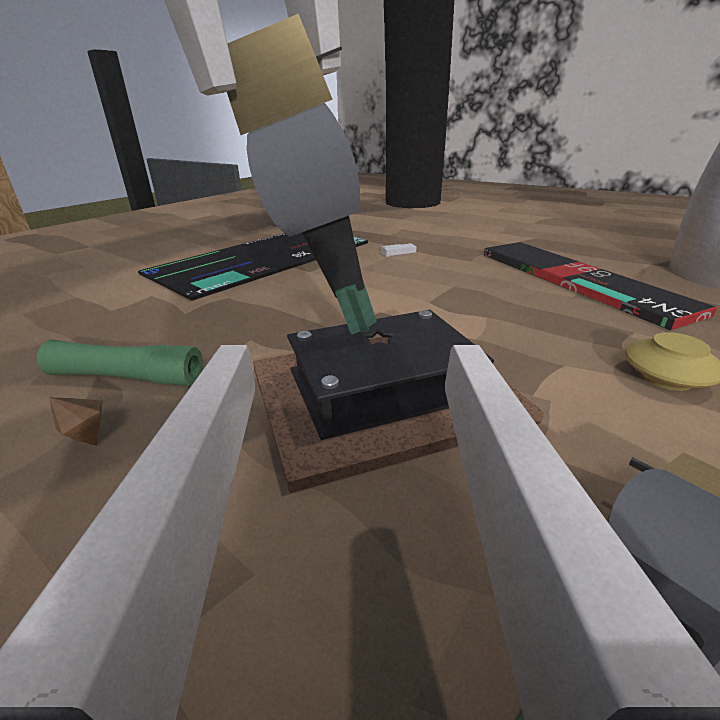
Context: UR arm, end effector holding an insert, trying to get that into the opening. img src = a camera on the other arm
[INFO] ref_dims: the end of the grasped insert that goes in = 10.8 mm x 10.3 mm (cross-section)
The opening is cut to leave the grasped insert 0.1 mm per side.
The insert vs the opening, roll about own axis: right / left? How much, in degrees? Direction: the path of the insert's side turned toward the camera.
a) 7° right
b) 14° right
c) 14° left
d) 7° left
c
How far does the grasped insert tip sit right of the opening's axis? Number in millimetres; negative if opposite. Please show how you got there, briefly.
Leading end at [362, 326], opening at [378, 337]
Gap along the axis ≈ 3.9 mm
Pushed straight in, it lands at [362, 335]
Its miss has a component of 16.4 px left
Scale that way ≈ 2.7 px/mm
Offset = 16.4 / 2.7 = 6.1 mm
=> -6.1
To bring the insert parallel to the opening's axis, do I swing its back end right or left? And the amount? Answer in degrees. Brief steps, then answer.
Leading end at [362, 326]
50 mm back along its center line: [313, 191]
If it were straight, that would be at [361, 179]
The difference has a component of 46.4 px left
At about 3.3 px/mm, that's 46.4 / 3.3 = 14.1 mm
Its back end leans asin(14.1 / 50) = 16° that way, so its leading end points right
=> Right, 16°
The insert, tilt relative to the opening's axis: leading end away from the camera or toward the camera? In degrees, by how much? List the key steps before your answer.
If it were straight, the insert would be seen about 64° from end-on
It's seen about 58° from end-on
Its back end leans 64 - 58 = 6° toward the camera, so its leading end points away from the camera
=> Away, 6°
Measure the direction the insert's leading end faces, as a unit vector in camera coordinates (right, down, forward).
[0.31, 0.76, 0.58]
